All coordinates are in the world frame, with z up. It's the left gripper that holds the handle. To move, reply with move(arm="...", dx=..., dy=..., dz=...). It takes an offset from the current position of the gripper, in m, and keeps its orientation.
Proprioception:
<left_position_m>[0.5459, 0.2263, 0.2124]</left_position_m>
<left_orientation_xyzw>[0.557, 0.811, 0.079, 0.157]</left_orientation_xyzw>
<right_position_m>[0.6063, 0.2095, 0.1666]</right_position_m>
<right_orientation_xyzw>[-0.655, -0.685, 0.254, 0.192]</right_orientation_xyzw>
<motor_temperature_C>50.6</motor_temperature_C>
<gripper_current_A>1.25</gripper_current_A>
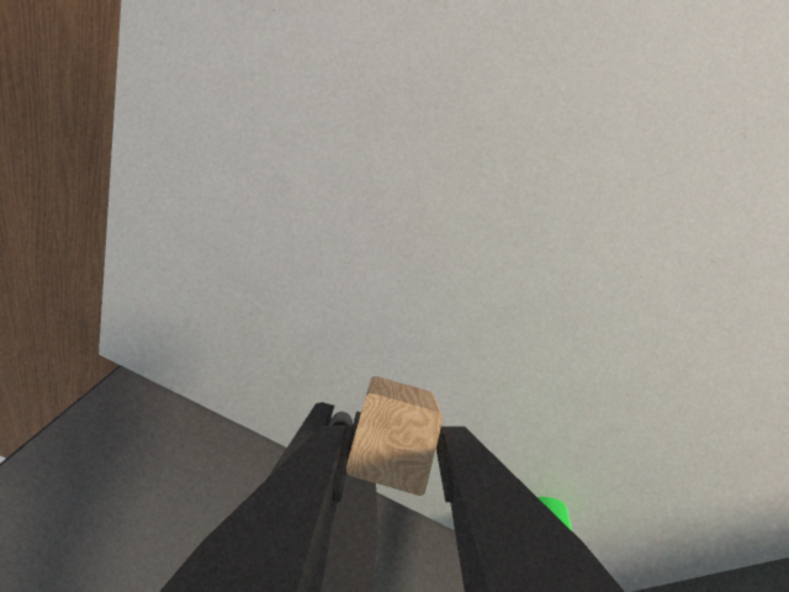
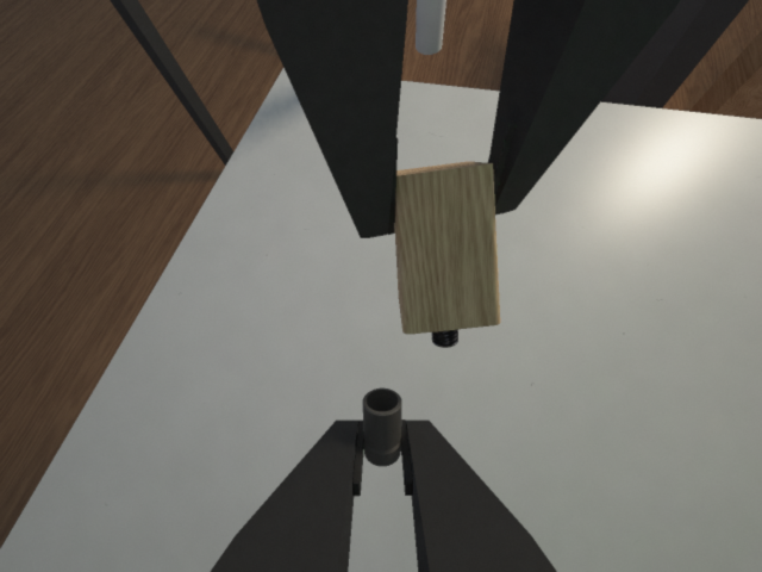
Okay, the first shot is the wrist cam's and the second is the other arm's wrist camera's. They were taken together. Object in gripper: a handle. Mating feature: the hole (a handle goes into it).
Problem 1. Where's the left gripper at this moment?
[0.5459, 0.2263, 0.2124]
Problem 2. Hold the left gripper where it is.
move(arm="left", dx=0.0000, dy=0.0000, dz=0.0000)
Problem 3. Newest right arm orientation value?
[-0.655, -0.685, 0.254, 0.192]
